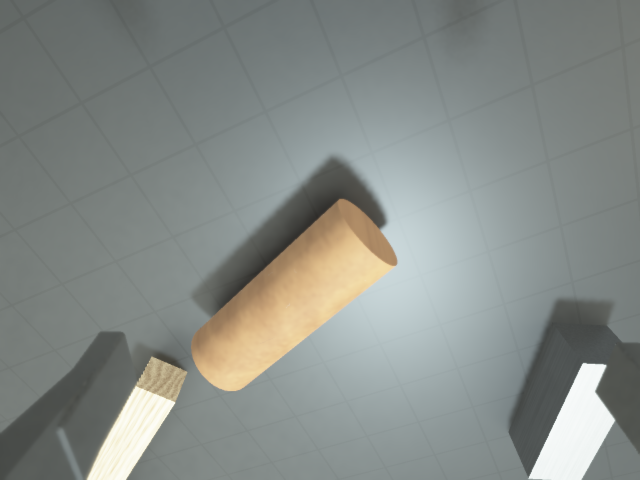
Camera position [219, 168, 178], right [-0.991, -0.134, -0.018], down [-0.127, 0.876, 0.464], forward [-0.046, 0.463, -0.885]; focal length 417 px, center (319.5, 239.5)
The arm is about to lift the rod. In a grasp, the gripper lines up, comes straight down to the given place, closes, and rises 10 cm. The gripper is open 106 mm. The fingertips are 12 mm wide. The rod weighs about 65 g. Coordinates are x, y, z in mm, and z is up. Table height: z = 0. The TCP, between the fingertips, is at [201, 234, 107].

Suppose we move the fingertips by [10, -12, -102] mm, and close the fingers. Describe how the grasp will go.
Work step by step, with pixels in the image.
Open fingertips: [206, 164] and [454, 168]
Their height above the table: 6 mm
Way in: clear.
Between the pads: nothing. They close 5 mm to the side of it.
Answer: The fingers miss it, and close on air.

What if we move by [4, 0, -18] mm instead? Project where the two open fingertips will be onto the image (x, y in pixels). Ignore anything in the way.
[146, 307] and [550, 316]

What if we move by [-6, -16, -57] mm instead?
[218, 200] and [540, 206]
